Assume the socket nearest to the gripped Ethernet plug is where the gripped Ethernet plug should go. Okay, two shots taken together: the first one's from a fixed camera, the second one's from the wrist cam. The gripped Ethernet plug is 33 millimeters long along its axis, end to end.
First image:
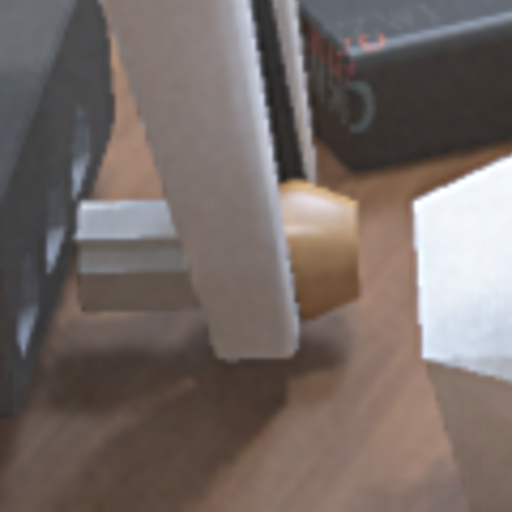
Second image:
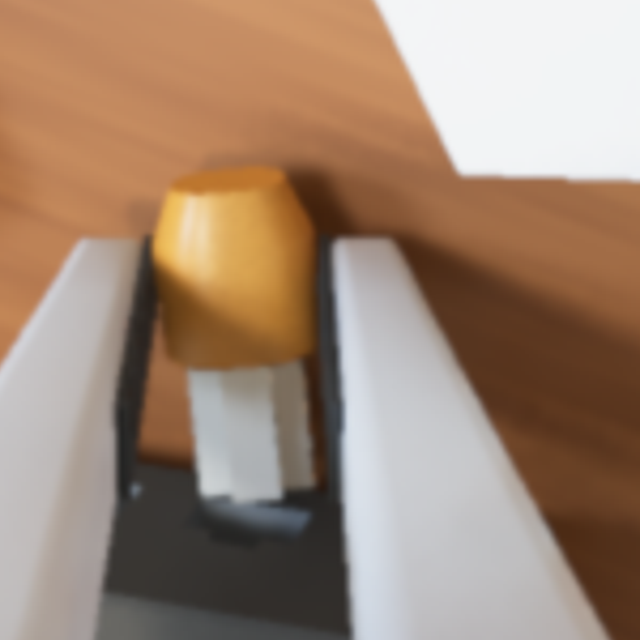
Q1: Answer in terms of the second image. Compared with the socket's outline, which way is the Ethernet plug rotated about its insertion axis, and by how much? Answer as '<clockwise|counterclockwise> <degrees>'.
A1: counterclockwise 16.9
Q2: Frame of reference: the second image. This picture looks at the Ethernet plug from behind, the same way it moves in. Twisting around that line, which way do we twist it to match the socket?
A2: Clockwise.
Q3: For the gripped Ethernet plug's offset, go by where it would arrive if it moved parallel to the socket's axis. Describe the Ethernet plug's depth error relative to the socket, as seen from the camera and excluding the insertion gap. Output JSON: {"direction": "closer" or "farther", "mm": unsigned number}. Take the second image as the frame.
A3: {"direction": "farther", "mm": 4.1}
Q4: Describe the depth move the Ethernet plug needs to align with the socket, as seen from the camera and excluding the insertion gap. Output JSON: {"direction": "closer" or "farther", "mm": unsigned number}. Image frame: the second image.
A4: {"direction": "closer", "mm": 4.1}
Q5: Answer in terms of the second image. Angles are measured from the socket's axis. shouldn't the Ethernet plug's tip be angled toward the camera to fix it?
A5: no
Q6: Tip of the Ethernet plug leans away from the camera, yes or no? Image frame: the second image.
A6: No
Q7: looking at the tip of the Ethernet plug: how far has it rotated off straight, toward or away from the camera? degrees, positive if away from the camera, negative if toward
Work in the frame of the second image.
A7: -2.2°
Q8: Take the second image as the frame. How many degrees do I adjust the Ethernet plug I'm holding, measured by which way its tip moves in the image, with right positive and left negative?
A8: -6.3°
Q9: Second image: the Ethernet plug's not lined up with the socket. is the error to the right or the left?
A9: to the right
